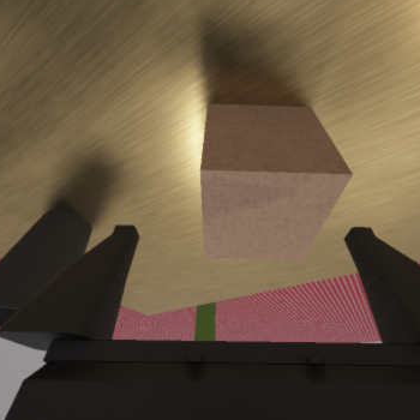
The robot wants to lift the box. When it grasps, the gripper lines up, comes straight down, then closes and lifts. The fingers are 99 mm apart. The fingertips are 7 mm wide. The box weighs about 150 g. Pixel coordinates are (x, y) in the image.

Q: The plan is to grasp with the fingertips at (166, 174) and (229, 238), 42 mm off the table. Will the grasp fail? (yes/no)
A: yes
